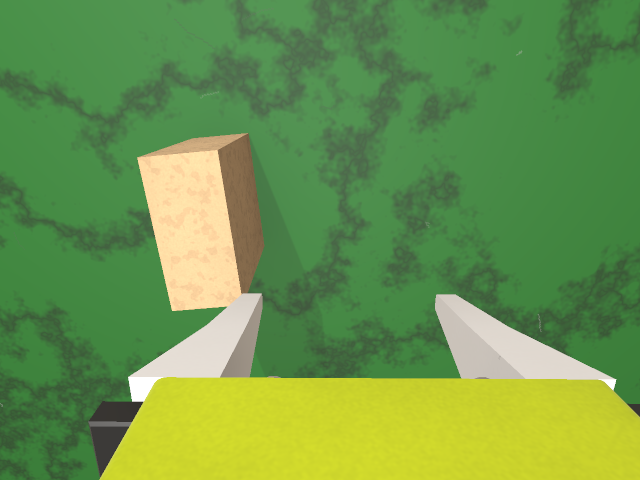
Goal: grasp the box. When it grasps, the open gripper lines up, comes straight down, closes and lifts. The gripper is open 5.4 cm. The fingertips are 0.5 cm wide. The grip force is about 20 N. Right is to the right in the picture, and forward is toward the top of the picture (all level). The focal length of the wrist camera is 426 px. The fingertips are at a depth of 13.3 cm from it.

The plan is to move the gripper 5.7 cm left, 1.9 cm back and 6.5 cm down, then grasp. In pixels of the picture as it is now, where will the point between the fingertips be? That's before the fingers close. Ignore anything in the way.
(218, 273)

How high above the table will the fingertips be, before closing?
3.4 cm

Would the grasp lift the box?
Yes

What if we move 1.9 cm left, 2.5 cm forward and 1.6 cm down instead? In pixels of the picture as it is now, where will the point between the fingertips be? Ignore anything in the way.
(288, 209)

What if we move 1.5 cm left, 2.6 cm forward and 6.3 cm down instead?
(306, 179)

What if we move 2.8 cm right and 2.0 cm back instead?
(433, 355)

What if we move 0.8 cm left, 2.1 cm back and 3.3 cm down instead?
(323, 310)

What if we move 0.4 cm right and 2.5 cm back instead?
(358, 367)

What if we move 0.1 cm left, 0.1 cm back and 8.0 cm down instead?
(334, 226)

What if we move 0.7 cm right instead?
(370, 300)

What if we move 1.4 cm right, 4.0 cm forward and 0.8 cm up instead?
(406, 177)
